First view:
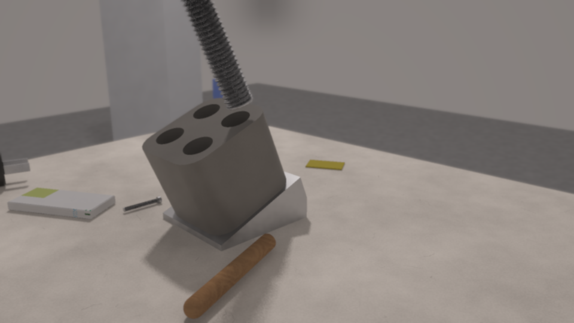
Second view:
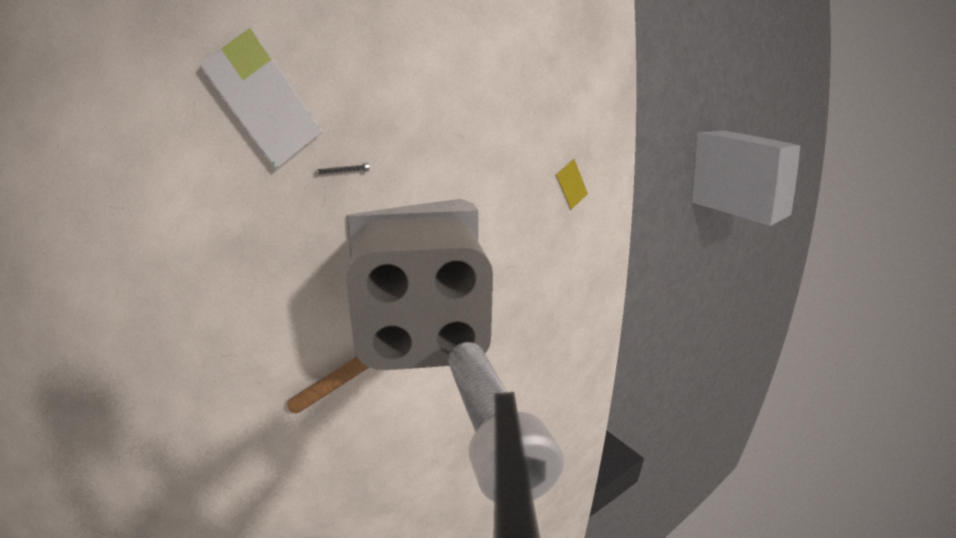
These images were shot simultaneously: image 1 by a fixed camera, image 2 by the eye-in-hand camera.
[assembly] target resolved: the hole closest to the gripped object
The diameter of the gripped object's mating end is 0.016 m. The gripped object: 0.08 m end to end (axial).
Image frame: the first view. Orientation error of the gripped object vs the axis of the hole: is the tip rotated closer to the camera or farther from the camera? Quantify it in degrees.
8° closer
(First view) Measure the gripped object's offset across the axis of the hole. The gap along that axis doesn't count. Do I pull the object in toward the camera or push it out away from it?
Push it out away from the camera, 2.7 mm.
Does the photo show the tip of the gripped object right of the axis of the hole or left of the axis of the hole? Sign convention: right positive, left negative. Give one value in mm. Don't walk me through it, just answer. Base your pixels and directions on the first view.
5.4
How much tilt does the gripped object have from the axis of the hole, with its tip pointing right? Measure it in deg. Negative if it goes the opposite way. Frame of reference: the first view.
2
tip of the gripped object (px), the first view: (240, 104)
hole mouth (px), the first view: (235, 119)
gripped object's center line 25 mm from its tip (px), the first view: (222, 61)
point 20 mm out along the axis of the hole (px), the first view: (223, 87)
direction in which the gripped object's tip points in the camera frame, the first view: [0.34, 0.85, 0.40]
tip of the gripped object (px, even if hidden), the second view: (466, 358)
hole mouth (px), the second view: (456, 338)
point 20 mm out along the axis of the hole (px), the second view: (462, 363)
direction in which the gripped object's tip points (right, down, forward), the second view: [-0.22, -0.22, 0.95]
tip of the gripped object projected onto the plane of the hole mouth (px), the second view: (463, 348)
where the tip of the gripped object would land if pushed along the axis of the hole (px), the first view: (245, 117)
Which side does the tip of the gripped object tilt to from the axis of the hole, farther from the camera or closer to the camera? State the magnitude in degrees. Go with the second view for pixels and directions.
8° farther
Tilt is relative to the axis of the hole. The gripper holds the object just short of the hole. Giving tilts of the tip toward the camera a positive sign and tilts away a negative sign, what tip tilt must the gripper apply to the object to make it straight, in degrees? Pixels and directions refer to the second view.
+8°
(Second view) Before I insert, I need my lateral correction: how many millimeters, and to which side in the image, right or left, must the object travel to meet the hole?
1.9 mm, left
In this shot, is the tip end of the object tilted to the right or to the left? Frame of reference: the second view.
It's tilted to the left.
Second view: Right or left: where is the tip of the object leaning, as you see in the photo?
left
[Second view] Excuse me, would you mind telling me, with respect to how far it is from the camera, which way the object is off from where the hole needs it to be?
Too far from the camera
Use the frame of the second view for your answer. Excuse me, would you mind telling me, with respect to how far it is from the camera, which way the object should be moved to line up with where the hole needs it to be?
Nearer the camera
